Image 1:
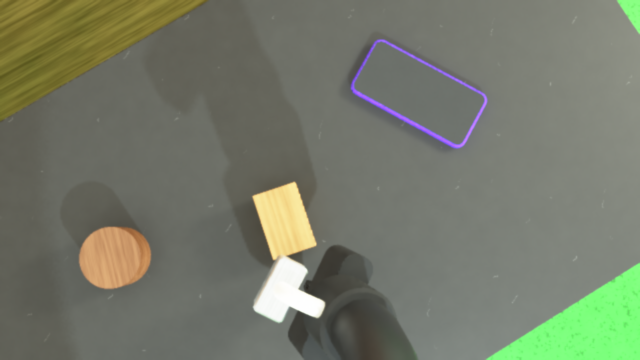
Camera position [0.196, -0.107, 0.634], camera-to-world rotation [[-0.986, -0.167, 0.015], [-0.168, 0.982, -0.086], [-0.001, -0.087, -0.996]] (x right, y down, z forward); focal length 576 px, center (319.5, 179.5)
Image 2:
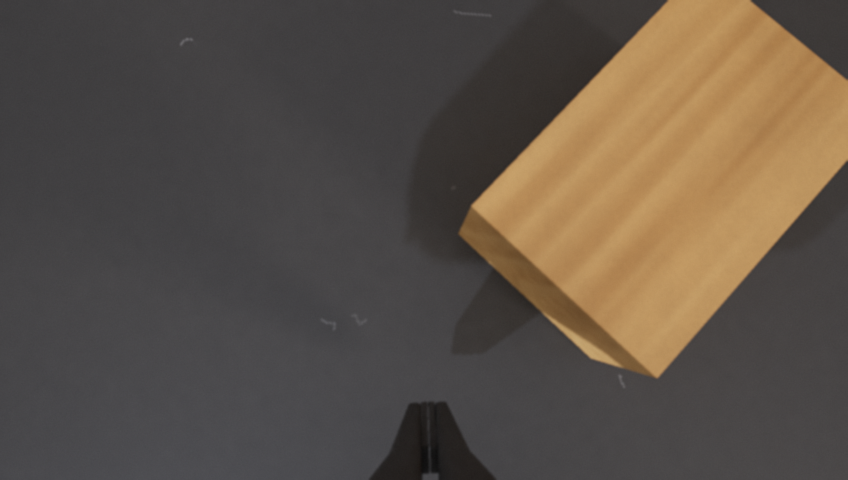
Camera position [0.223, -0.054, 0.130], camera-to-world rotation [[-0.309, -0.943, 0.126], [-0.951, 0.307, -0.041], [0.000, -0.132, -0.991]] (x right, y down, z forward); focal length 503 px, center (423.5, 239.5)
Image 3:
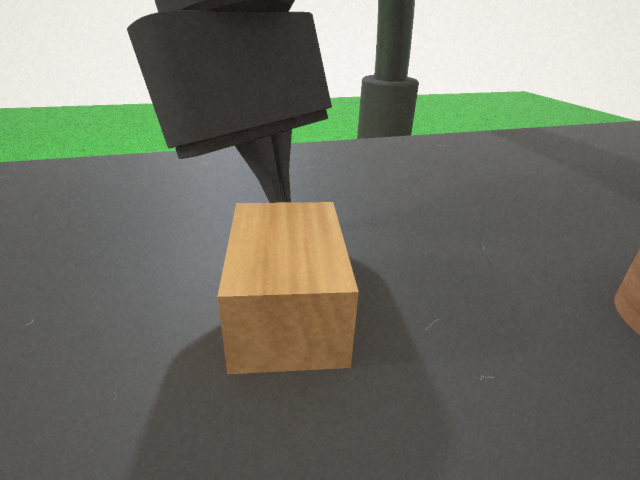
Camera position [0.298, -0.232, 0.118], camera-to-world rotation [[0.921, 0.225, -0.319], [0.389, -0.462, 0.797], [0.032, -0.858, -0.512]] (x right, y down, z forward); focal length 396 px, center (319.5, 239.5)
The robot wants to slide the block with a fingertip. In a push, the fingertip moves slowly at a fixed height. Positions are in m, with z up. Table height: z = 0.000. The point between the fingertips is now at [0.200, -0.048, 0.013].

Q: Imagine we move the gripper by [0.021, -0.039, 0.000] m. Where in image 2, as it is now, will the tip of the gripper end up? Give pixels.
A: [558, 270]

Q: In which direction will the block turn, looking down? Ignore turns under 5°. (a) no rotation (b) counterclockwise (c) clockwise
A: a

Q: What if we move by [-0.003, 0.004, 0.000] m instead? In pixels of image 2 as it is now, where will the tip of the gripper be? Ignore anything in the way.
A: [417, 433]
